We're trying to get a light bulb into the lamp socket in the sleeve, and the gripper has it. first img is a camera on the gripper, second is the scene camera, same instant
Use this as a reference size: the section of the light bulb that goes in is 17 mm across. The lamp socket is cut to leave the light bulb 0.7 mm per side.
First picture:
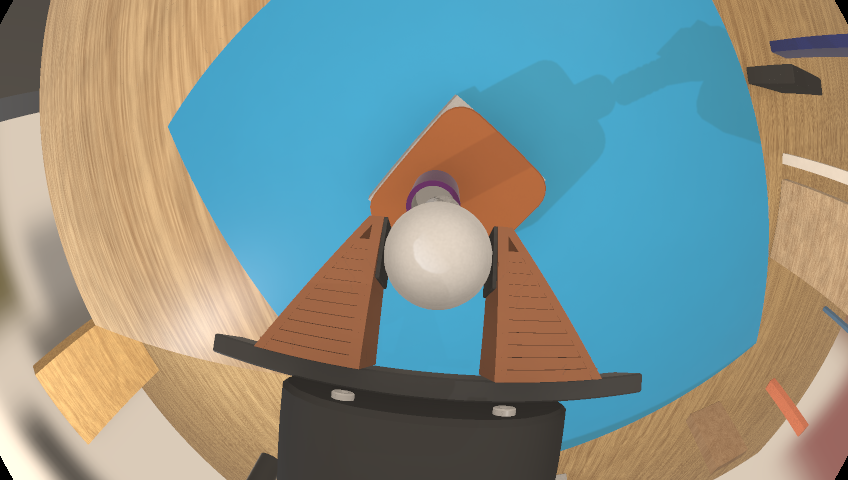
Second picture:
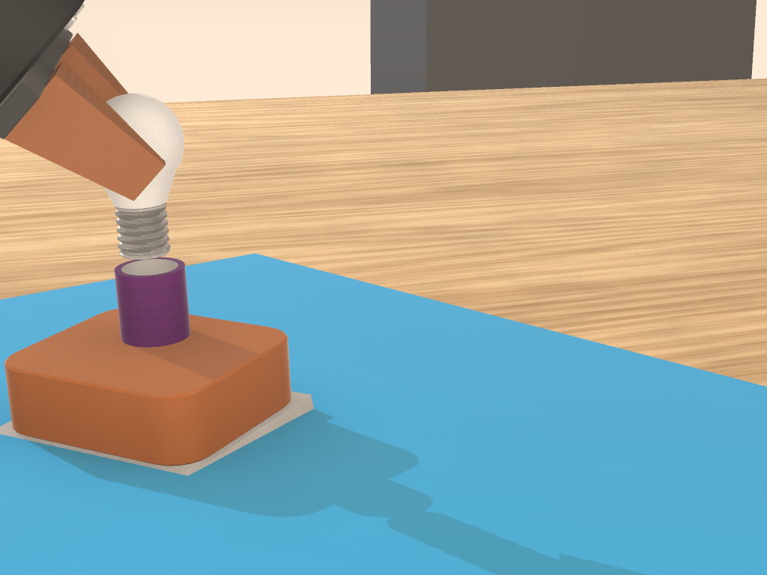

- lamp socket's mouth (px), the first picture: [433, 207]
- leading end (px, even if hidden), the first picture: [441, 214]
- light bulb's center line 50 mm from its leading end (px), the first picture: [435, 281]
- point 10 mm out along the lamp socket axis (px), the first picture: [431, 214]
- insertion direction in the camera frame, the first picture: [0.08, -0.40, 0.91]
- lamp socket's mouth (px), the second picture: [149, 267]
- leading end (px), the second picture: [144, 253]
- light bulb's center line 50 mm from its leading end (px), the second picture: [130, 99]
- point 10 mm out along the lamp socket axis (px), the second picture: [147, 237]
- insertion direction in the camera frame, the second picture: [0.04, 0.95, 0.31]
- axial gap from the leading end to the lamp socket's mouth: 5.9 mm
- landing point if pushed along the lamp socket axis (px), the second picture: [146, 270]
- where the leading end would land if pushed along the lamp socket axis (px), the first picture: [441, 210]
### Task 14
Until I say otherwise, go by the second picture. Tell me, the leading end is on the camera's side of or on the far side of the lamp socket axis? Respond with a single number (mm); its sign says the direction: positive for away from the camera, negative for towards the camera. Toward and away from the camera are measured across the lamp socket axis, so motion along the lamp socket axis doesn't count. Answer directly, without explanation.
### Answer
-3.7
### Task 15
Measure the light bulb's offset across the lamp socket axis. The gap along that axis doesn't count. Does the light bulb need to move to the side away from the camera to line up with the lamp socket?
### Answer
Yes
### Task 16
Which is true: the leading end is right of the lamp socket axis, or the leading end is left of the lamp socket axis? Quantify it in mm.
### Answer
left, 1.1 mm
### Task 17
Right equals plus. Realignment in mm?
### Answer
1.1 mm
